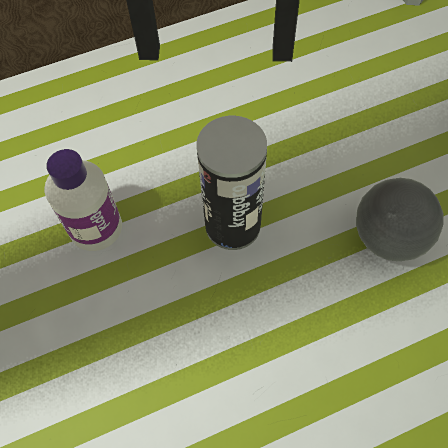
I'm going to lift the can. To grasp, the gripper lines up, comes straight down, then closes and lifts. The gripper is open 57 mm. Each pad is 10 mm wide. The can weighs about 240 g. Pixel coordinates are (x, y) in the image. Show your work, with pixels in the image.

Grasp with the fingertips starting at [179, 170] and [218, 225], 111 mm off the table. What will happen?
Way in: clear.
Between the pads: nothing. They close 8 mm to the side of it.
Answer: The fingers miss it, and close on air.
